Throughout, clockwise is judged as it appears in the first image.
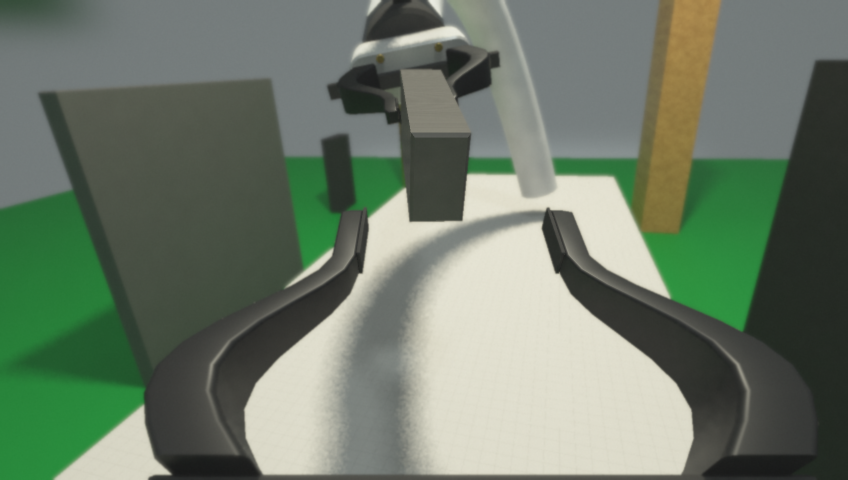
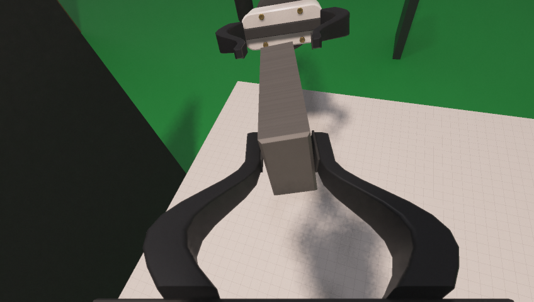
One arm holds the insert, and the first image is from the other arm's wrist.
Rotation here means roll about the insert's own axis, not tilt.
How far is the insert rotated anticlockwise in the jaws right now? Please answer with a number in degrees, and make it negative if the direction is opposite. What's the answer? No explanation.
-12
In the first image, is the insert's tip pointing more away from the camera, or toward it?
Toward
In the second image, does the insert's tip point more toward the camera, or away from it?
Away
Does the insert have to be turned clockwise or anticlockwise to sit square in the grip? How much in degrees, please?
Anticlockwise, 12°
